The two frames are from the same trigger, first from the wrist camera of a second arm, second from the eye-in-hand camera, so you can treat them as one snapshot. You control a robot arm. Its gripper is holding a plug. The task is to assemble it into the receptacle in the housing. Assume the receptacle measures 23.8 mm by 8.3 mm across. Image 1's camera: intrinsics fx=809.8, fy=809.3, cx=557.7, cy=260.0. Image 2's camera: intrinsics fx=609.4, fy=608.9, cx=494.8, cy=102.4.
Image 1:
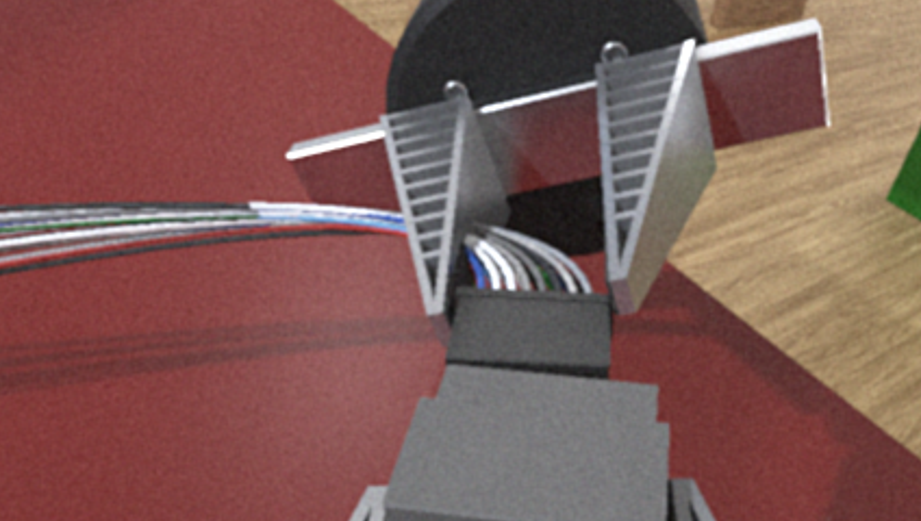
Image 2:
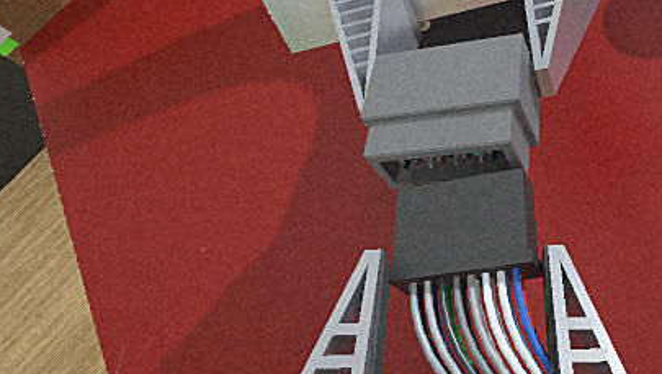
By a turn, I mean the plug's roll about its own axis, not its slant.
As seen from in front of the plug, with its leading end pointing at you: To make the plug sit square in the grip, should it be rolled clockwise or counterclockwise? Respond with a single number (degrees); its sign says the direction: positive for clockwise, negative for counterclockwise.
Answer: -17
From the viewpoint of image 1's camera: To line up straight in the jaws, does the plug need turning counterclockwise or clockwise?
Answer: counterclockwise
